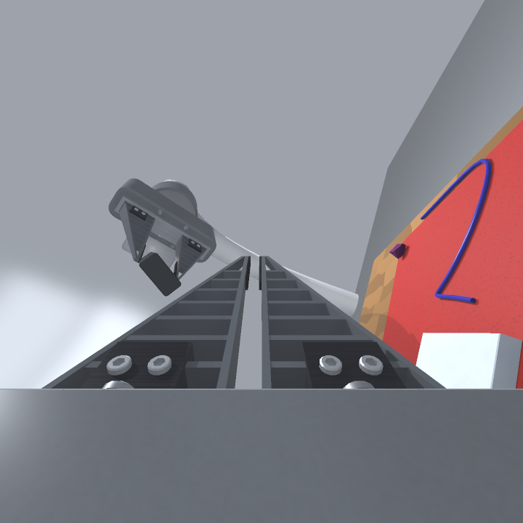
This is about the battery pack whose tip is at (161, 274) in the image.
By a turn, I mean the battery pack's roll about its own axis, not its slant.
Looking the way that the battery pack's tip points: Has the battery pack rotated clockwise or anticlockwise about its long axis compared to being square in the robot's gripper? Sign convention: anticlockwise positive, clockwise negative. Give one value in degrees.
24

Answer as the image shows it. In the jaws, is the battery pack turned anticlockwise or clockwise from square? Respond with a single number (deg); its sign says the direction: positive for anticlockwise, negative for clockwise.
-24

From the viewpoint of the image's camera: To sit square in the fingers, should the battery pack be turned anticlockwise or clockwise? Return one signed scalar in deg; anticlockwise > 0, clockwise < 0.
24
